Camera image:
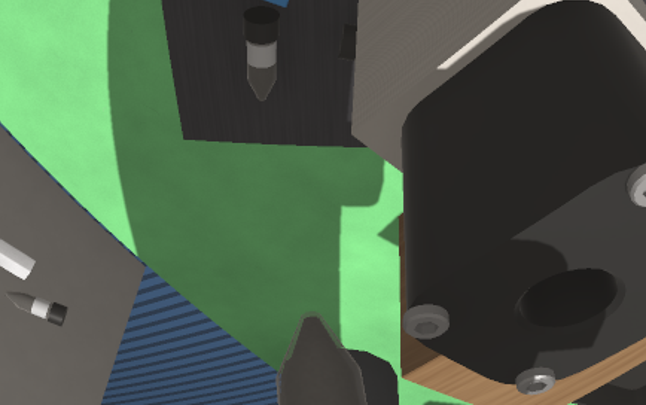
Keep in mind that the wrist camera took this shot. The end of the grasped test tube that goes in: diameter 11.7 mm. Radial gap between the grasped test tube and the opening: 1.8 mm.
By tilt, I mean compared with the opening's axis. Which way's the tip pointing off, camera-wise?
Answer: Toward the camera.
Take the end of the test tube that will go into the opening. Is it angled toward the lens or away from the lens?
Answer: Toward the lens
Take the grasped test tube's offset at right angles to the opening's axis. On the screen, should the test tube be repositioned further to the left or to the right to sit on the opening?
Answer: It should be repositioned further to the right.
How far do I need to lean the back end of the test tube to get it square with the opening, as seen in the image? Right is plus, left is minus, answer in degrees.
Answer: -10°
